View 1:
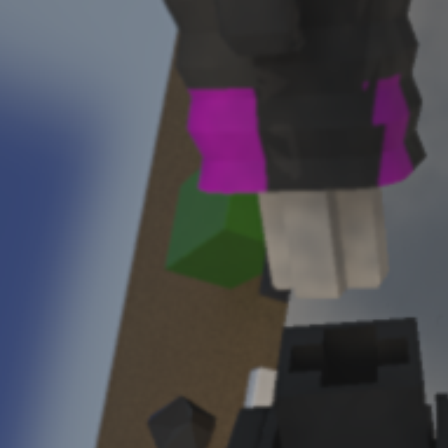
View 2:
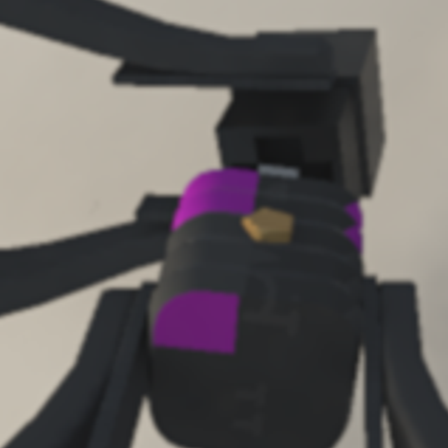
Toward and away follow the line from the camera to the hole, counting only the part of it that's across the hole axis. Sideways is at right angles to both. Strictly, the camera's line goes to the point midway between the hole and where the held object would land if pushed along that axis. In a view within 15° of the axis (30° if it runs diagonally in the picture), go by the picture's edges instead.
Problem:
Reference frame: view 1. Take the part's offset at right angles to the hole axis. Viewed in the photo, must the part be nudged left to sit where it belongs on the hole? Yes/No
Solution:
No
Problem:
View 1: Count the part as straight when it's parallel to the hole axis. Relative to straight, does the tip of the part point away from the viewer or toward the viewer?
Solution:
toward
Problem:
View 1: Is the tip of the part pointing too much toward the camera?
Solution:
Yes
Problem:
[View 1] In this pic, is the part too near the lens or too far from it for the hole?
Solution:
Too far
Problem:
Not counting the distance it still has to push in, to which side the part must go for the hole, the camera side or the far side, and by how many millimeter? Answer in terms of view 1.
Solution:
To the camera side, 1 mm.
